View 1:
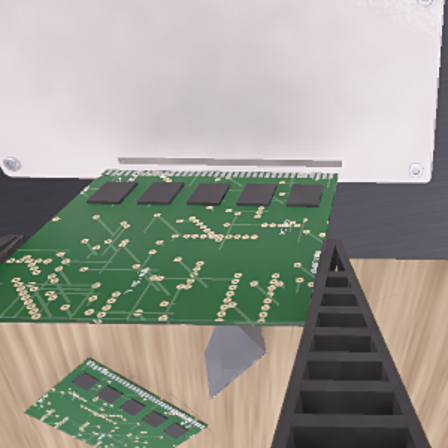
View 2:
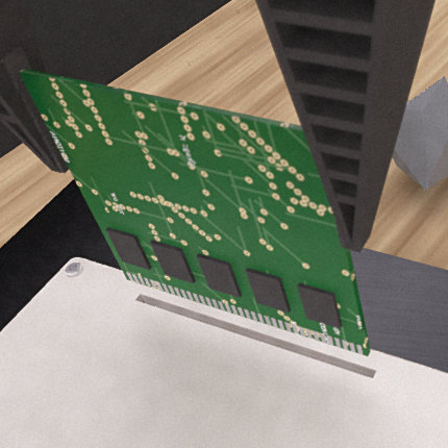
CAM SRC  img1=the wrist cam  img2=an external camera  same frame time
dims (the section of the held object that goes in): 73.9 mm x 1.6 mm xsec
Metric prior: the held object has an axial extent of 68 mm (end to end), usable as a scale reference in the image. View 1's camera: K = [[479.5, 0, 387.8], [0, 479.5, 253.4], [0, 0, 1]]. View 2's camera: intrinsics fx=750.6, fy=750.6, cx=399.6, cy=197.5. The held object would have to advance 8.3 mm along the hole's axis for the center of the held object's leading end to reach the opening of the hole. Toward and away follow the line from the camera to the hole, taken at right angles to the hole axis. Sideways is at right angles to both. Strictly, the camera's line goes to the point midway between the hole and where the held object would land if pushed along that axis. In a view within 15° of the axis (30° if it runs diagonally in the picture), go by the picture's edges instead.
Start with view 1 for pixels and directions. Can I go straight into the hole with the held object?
Yes. It's lined up and straight, so push it straight in.
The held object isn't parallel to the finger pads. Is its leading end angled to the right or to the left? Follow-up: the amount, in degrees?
0°
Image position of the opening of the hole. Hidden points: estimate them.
(230, 162)
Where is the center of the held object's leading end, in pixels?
(222, 173)
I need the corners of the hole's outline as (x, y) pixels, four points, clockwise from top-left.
(119, 157), (339, 160), (339, 167), (121, 164)
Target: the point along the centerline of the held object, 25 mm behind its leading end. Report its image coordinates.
(196, 213)
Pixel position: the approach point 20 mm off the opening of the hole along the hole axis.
(211, 190)
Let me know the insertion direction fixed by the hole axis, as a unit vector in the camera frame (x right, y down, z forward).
[0.01, -0.58, 0.81]
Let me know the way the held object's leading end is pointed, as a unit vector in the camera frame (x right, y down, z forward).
[0.01, -0.58, 0.81]
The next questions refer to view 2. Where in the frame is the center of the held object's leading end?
(241, 313)
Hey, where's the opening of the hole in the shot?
(248, 333)
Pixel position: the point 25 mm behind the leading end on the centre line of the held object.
(216, 248)
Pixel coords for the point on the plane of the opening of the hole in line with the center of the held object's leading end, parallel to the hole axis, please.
(248, 333)
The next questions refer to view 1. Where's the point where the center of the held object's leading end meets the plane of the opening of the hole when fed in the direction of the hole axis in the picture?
(229, 162)
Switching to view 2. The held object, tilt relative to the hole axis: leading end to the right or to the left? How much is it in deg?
0°
